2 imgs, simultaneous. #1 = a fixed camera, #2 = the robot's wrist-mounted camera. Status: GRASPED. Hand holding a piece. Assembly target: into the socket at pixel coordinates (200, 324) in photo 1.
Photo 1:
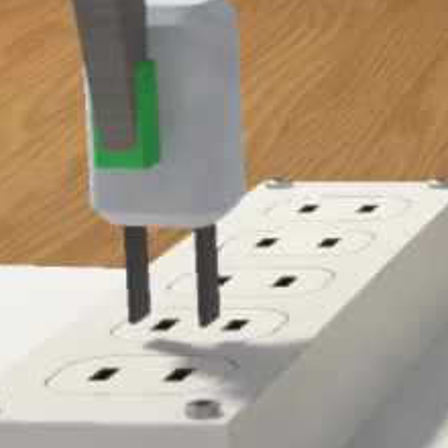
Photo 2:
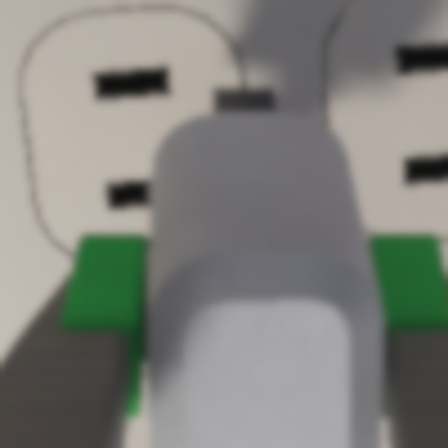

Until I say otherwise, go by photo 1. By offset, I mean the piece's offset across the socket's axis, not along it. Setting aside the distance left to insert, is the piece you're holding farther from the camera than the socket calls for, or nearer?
Nearer
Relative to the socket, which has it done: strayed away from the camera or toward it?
toward
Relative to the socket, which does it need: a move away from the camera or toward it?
away
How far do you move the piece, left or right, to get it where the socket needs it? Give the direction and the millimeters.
4.3 mm right
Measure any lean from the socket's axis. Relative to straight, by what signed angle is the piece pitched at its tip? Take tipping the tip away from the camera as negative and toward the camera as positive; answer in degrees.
-1.8°
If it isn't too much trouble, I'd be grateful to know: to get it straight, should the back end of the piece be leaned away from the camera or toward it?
Away
